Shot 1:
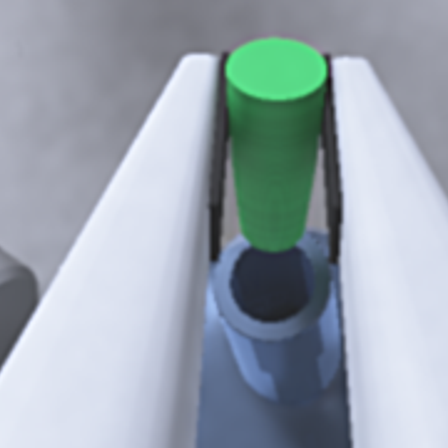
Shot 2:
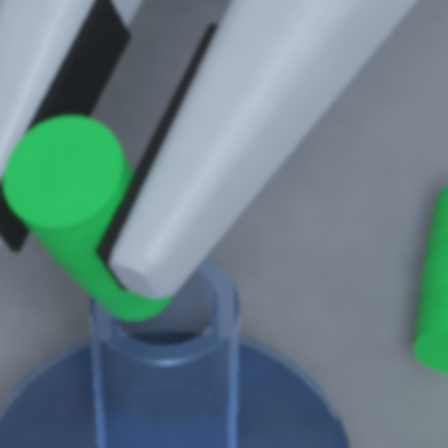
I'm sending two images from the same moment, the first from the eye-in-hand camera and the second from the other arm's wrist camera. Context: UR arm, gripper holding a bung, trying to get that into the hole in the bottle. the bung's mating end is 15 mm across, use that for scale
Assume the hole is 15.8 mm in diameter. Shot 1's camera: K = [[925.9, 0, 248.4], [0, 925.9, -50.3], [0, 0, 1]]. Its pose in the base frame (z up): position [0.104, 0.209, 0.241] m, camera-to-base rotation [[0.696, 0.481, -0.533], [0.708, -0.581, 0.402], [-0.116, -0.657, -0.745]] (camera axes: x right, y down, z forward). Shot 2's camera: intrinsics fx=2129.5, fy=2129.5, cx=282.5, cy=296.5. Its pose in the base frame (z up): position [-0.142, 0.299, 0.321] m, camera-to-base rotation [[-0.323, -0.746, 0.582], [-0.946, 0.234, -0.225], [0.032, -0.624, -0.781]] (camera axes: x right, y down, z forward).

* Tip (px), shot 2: (137, 282)
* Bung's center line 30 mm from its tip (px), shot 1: (275, 91)

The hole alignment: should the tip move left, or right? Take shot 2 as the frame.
Right
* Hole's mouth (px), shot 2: (164, 303)
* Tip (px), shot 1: (272, 225)

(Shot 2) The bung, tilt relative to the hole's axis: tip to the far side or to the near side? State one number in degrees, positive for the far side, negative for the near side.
14

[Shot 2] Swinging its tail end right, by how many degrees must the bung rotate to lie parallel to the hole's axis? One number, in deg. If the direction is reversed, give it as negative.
15

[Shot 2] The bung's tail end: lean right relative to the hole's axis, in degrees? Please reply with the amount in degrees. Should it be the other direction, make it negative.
-15
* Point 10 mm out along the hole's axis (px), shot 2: (163, 259)

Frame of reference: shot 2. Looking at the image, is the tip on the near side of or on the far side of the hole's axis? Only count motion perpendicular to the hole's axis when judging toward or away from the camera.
Near side
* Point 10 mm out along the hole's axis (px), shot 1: (266, 257)
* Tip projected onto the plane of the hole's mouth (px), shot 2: (138, 327)
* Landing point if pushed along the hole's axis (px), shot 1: (278, 249)
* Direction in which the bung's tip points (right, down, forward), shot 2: [0.21, 0.40, 0.89]
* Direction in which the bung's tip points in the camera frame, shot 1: [0.00, 0.87, 0.50]
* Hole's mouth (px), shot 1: (272, 279)
